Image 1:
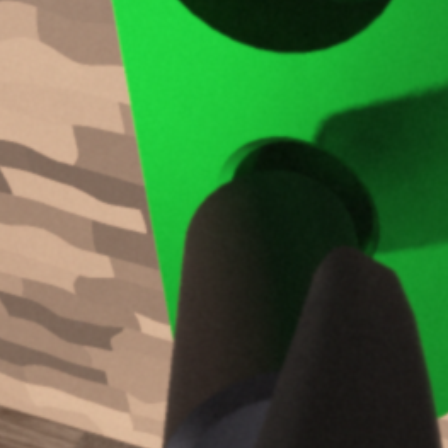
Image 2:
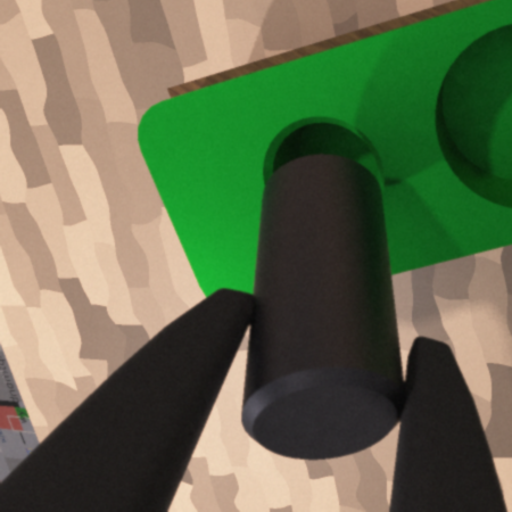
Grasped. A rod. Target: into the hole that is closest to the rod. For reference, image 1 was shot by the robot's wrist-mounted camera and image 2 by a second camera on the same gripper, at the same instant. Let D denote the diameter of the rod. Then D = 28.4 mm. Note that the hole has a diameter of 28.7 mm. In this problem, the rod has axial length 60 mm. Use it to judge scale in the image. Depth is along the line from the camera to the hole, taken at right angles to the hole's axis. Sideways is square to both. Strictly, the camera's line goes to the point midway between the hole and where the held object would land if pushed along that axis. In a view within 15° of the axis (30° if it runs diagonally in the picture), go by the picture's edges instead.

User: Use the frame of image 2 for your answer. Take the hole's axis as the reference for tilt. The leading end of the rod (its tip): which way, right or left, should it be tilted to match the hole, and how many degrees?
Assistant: Right, 12°
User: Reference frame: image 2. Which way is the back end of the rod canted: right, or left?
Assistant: It's canted right.
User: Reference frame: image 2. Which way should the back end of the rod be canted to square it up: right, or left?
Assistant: It should be canted left.
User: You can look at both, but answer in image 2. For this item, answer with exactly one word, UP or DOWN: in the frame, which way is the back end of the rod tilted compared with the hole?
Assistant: DOWN
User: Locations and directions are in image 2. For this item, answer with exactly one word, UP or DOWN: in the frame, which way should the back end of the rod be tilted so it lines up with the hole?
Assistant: UP
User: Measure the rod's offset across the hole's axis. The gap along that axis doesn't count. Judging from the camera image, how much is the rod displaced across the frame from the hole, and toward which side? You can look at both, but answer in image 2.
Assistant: 3.4 mm toward the right
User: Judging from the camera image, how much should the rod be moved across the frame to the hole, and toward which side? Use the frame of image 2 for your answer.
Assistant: 3.4 mm toward the left
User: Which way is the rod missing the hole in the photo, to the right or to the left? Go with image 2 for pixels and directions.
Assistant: It's missing it to the right.
